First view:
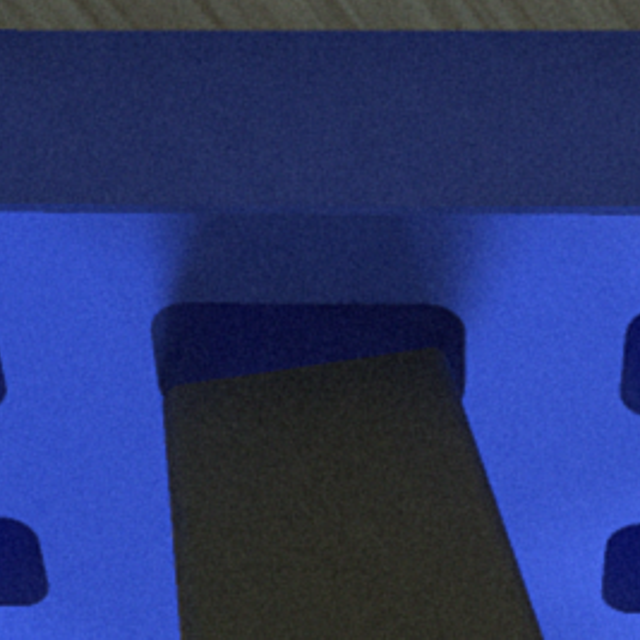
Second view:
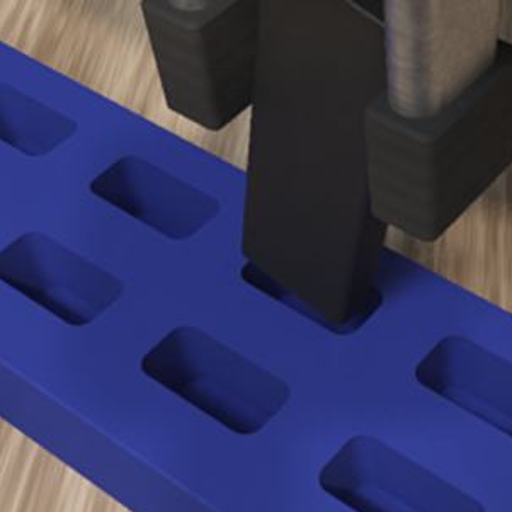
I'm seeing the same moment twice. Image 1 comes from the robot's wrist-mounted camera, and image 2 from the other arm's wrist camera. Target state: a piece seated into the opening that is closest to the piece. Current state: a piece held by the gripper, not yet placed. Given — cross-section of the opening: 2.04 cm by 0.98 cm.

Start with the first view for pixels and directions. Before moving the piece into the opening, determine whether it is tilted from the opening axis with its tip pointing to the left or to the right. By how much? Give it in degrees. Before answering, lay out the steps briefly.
Tip at (308, 408)
10 mm back along its center line: (333, 528)
If it were straight, that would be at (294, 535)
The difference has a component of 38.1 px to the right
At about 17.45 px/mm, that's 38.1 / 17.45 = 2.2 mm
Its tail end leans asin(2.2 / 10) = 13° that way, so its tip points to the left
So: Left, 13°
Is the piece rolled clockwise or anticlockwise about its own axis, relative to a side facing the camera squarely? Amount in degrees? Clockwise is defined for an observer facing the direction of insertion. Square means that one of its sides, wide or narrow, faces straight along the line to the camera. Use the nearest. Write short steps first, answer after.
Across its tip, its midline runs from (165, 430) to (446, 387)
Square to the camera, that would run from (167, 441) to (446, 376)
So it's rolled about 6° clockwise
So: Clockwise, 6°
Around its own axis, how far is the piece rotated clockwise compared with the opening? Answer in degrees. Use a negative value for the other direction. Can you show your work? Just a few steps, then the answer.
Across its tip, its midline runs from (165, 430) to (446, 387)
Matched to the opening, that would run from (165, 430) to (446, 387)
So it's rolled about 0°
So: 0
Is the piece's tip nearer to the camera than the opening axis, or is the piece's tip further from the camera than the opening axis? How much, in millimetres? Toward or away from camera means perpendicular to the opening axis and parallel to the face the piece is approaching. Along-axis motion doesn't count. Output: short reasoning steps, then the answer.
The first view: tip at (308, 408), opening at (309, 360)
The second view: tip at (305, 274), opening at (311, 285)
Let g be the gap along the axis, d the offset away from the first view's camera, and s the offset to the right in the first view
s ≈ 0.3 mm
In the first view it looks 3.0 mm out along the axis: 0.68 g + 0.73 d = 3.0
In the second view it looks 1.6 mm out along the axis: 0.67 g - 0.45 d - 0.59 s = 1.6
Solving: g = 3.3 mm, d = 1.0 mm
So: Further, 1.0 mm
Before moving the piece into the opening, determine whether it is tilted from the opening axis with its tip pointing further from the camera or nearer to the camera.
Further
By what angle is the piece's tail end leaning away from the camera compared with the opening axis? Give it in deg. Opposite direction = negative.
-3
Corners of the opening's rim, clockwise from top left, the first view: (146, 302), (466, 303), (465, 416), (161, 414)
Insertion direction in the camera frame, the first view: [0.02, -0.51, 0.86]
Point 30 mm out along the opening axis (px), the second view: (287, 112)
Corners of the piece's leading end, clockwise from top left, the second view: (236, 252), (272, 221), (373, 296), (339, 329)
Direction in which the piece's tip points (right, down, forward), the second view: [-0.18, 0.47, 0.86]
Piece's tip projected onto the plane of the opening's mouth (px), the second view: (307, 290)
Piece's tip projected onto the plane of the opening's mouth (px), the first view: (312, 372)
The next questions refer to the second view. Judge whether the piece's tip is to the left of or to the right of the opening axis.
Left
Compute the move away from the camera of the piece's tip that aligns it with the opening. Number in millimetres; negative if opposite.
0.8
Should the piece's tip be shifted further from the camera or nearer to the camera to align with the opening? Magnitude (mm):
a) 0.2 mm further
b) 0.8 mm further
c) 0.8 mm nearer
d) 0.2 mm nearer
b
